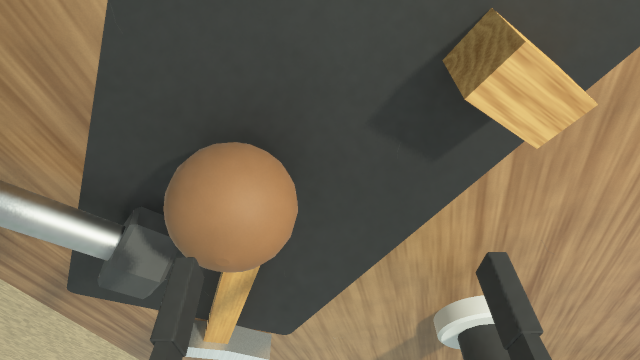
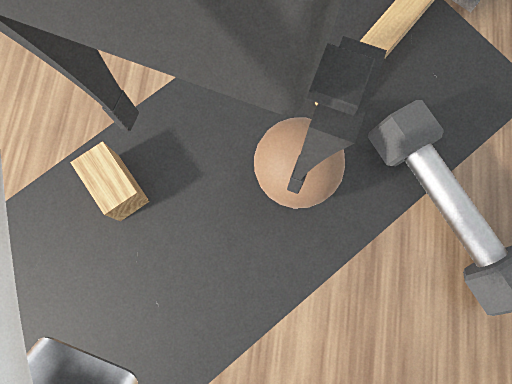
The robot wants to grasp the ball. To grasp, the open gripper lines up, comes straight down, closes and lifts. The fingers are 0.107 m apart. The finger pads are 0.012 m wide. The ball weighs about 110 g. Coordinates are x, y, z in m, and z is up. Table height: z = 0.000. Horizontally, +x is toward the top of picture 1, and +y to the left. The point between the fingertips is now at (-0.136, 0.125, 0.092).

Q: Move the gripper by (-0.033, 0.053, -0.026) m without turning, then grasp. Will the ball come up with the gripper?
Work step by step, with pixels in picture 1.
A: Open fingertips: (120, 258) and (336, 254)
Their height above the table: 0.066 m
Way in: clear.
The fingers overlap it by 0.005 m from their tips.
They meet a corner or a slope.
That's too steep for friction to hold.
Answer: No.
